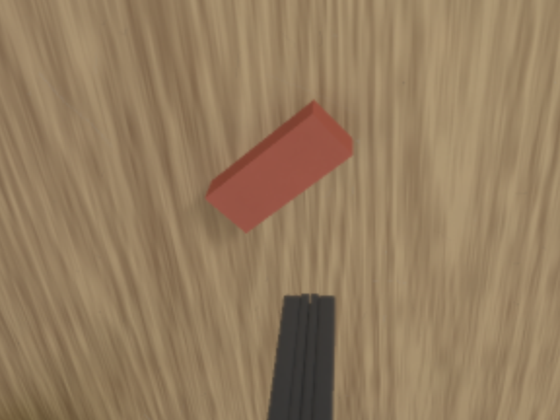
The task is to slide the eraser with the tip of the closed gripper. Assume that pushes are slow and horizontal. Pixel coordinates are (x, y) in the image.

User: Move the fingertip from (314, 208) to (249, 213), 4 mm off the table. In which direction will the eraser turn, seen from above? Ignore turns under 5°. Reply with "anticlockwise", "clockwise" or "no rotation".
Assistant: clockwise

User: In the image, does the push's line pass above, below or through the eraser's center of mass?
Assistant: Below it

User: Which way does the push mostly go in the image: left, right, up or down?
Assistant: left
